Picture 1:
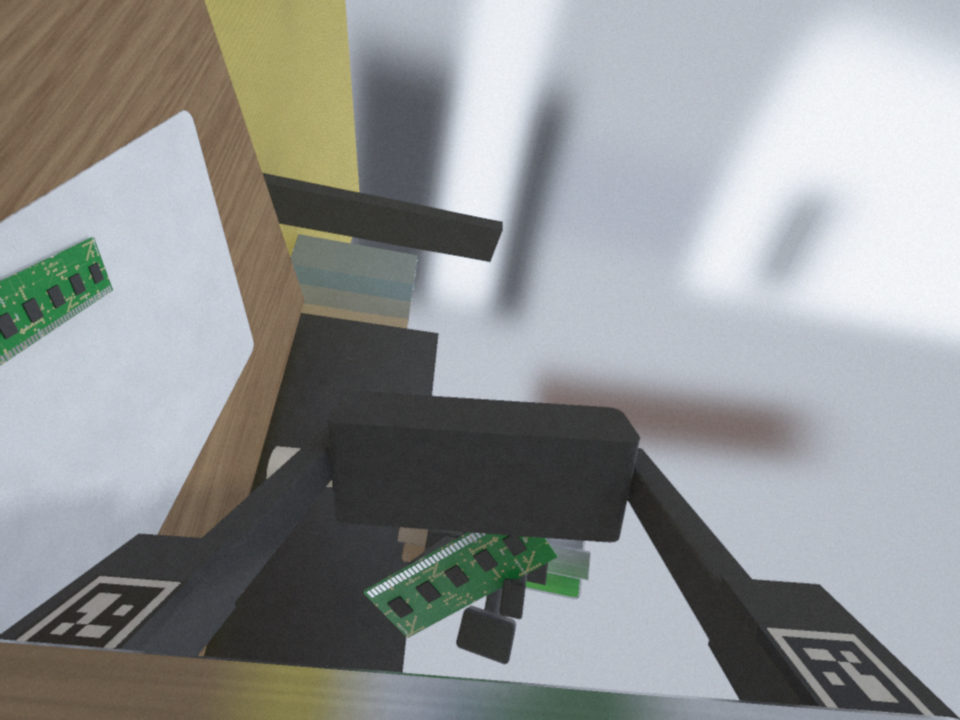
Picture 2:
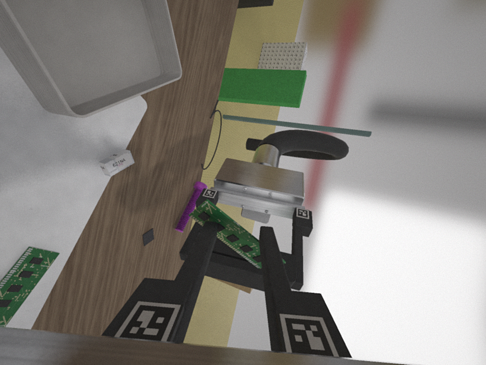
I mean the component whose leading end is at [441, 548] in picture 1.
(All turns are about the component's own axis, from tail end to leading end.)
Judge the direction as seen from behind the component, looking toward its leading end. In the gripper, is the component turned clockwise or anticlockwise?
Clockwise

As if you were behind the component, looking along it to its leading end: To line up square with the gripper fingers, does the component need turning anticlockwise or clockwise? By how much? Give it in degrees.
Anticlockwise, 21°
